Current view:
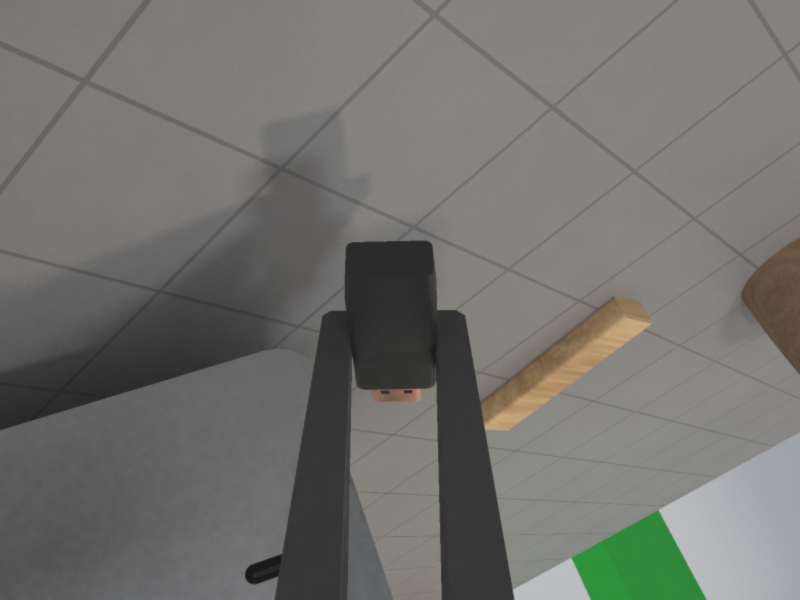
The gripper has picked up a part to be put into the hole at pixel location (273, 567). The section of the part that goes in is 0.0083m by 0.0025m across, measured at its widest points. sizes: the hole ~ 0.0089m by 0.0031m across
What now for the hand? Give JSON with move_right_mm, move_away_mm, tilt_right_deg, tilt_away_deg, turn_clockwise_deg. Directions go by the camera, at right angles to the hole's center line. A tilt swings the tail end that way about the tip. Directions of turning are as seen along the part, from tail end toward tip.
{"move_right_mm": -23.5, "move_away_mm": -20.4, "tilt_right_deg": 1, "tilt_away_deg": -4, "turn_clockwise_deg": -19}
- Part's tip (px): (397, 395)
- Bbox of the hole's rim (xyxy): [244, 550, 302, 584]
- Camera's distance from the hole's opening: 13.1 cm
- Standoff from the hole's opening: 8.4 mm
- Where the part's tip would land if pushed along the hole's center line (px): (397, 417)
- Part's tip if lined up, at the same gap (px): (266, 552)
